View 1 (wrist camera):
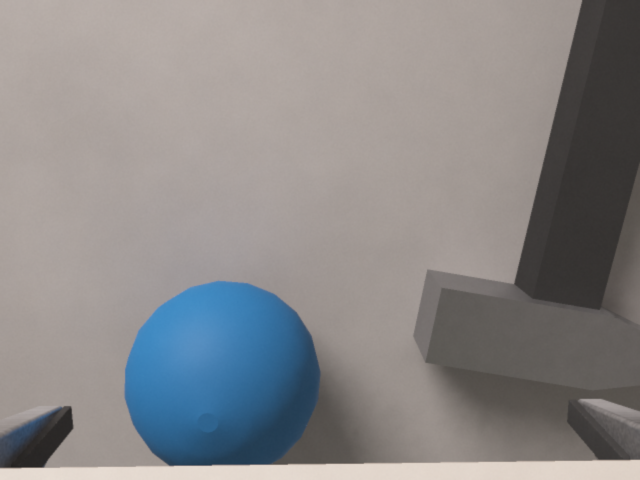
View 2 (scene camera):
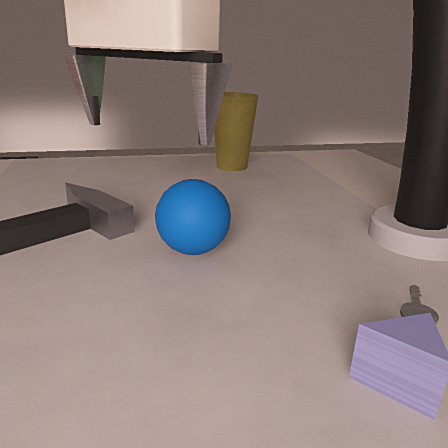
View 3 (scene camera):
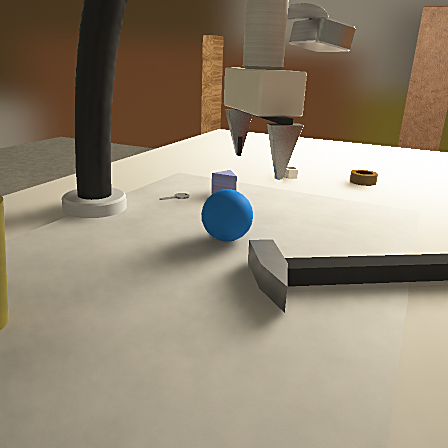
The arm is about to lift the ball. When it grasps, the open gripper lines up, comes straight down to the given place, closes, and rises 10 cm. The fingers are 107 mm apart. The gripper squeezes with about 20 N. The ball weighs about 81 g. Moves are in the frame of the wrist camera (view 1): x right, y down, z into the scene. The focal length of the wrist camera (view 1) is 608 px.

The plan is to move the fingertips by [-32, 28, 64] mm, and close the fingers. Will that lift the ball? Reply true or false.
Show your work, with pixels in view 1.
Open fingertips: [53, 447] and [386, 442]
Their height above the table: 43 mm
Way in: clear.
The fingers overlap it by 17 mm from their tips.
They meet a corner or a slope.
That's too steep for friction to hold.
Answer: false

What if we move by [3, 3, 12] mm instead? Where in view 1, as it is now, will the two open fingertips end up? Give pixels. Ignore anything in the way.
[107, 413] and [560, 407]
